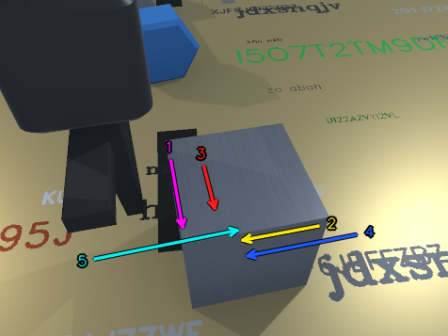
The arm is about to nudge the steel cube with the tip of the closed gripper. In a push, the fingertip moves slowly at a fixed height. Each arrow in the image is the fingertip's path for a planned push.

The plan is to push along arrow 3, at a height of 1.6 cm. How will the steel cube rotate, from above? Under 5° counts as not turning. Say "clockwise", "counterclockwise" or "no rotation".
counterclockwise
